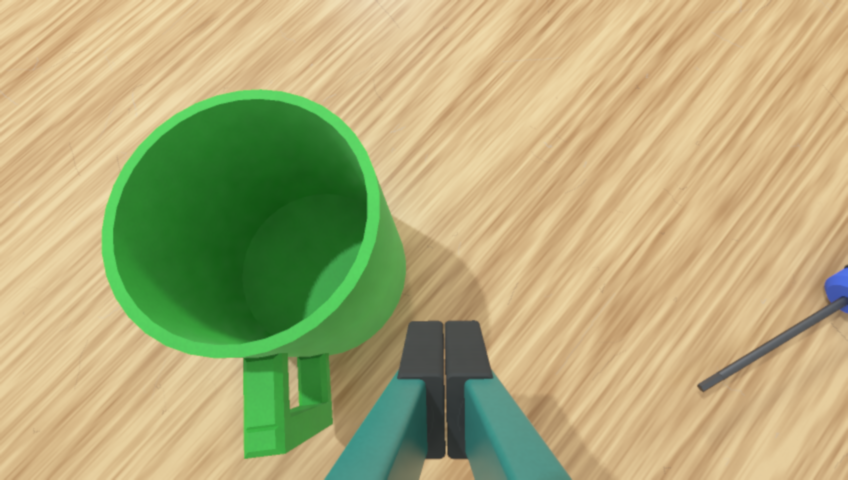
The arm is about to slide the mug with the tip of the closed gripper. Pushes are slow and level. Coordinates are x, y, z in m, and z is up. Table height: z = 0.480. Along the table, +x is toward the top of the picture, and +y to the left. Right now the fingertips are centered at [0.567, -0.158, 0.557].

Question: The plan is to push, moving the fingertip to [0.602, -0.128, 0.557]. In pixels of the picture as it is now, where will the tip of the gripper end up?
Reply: [346, 239]

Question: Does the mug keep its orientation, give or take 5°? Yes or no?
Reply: No

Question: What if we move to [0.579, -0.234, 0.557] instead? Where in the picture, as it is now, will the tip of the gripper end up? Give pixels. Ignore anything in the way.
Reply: [705, 311]

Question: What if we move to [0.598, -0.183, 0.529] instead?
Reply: [509, 267]

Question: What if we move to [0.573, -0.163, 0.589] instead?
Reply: [465, 328]

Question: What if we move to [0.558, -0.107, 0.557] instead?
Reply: [267, 386]

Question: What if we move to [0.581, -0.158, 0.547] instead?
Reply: [443, 308]

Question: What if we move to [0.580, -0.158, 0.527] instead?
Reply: [444, 317]

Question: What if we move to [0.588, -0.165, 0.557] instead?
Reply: [466, 280]

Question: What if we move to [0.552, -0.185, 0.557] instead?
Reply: [540, 409]
